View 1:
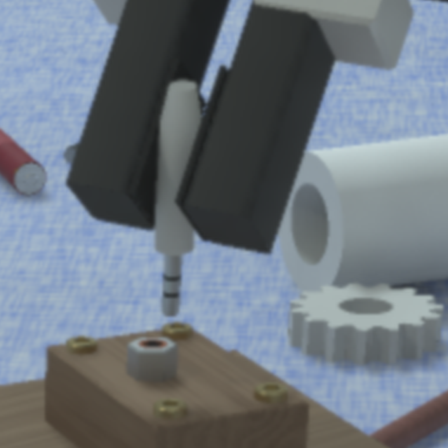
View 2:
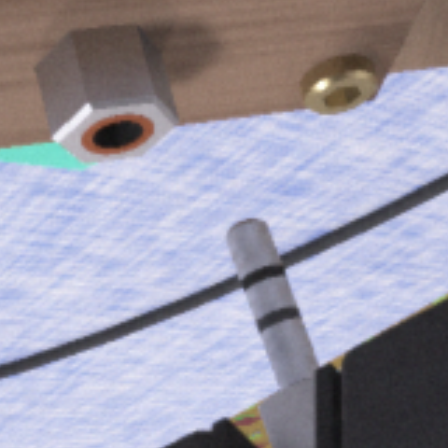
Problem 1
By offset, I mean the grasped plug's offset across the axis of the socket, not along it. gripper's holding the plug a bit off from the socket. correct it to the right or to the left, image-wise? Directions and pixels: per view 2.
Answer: to the left
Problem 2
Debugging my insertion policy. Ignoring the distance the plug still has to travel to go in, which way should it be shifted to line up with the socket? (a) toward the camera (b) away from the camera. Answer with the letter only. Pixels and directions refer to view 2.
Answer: a
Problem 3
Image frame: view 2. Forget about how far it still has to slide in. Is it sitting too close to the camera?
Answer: No
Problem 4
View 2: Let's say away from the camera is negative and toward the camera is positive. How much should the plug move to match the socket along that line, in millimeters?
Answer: +3 mm
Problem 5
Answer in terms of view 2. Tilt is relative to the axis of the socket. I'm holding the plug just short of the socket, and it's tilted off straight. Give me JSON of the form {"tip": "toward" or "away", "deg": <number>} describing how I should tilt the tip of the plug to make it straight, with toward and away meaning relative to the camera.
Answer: {"tip": "away", "deg": 4}
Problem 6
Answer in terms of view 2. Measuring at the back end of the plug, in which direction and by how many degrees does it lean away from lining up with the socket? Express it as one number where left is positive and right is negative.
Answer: -5°
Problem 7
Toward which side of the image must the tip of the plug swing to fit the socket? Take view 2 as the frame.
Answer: Right
